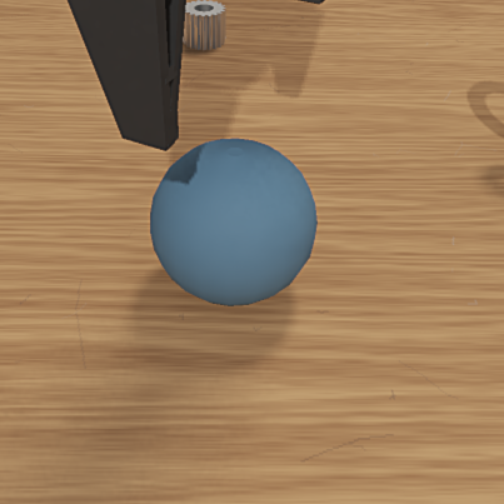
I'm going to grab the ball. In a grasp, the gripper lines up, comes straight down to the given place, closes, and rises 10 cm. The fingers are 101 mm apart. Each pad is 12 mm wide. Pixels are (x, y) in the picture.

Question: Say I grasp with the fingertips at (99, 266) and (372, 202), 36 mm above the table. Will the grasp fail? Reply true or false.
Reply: false
